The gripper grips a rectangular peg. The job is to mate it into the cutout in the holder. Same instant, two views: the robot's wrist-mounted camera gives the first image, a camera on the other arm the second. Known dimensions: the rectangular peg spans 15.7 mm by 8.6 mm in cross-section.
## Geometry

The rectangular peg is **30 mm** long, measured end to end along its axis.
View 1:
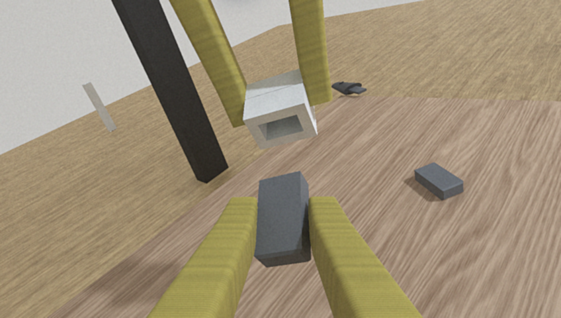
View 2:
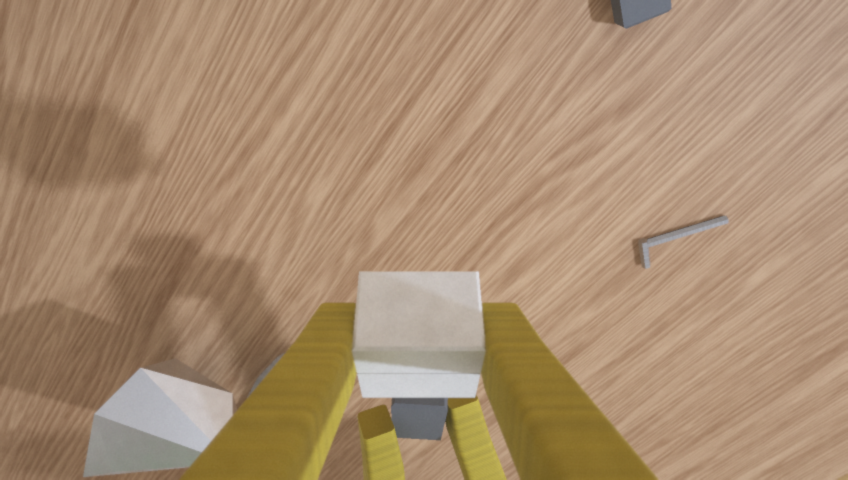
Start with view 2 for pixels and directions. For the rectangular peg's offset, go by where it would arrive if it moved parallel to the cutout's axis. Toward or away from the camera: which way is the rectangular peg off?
Away from the camera
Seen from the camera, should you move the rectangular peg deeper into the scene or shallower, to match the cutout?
Shallower
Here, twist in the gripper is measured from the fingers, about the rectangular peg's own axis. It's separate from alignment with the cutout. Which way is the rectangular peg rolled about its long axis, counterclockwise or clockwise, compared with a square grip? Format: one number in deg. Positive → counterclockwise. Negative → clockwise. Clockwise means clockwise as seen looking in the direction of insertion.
22
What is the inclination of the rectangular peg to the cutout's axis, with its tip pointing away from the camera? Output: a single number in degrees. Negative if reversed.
-1
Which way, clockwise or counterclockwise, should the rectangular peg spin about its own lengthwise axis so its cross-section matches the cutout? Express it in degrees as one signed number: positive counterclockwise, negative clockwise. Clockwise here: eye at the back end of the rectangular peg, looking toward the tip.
-3
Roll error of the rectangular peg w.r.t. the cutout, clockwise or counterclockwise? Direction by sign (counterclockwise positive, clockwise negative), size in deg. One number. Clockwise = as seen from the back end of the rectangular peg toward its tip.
3
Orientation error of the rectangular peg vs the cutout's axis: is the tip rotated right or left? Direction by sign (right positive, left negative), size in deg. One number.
2
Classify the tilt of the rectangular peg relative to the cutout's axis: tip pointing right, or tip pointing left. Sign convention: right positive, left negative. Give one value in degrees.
2
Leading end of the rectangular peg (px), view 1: [283, 180]
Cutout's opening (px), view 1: [281, 128]
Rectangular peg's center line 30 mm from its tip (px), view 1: [282, 260]
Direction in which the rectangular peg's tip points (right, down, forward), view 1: [0.03, -0.77, 0.64]
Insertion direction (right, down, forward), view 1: [0.01, -0.75, 0.66]
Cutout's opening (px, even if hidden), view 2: [418, 359]
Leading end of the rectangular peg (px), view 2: [420, 392]
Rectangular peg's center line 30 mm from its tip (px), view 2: [417, 426]
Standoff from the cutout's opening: 25.6 mm
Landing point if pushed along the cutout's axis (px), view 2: [420, 351]
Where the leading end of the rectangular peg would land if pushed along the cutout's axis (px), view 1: [283, 131]
